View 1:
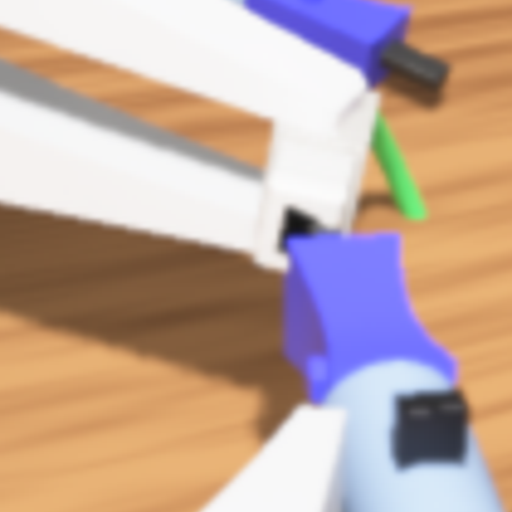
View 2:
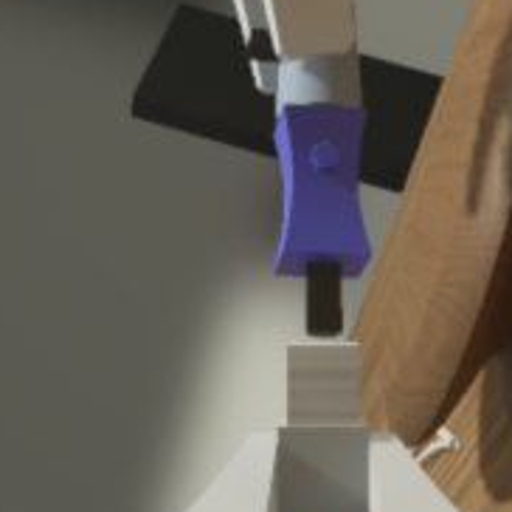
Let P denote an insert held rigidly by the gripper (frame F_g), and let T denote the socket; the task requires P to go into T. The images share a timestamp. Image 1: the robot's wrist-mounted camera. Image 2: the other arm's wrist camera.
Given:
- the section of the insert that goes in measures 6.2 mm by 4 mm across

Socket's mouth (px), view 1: (298, 233)
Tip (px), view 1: (323, 244)
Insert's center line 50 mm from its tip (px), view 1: (412, 486)
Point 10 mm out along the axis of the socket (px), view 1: (288, 270)
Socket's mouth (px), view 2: (322, 342)
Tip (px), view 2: (322, 334)
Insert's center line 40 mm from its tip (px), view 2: (319, 120)
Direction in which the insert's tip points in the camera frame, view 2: [0.02, 0.85, -0.52]
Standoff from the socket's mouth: 1 mm
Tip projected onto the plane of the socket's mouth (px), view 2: (322, 342)
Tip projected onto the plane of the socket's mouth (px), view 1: (324, 239)
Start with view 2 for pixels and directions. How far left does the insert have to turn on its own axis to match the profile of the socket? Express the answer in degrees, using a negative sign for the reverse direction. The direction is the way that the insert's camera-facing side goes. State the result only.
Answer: 9
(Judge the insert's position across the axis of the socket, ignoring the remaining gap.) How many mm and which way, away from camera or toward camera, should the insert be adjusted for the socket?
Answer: 3 mm toward the camera.
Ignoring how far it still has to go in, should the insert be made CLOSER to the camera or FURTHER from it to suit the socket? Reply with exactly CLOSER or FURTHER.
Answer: CLOSER
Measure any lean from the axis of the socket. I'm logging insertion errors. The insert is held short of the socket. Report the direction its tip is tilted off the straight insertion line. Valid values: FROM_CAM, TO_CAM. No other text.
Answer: TO_CAM
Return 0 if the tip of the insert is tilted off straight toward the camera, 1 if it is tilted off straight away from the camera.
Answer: 0
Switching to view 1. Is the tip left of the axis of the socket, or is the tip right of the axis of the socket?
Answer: Right
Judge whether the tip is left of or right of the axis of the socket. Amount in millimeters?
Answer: Right, 3 mm
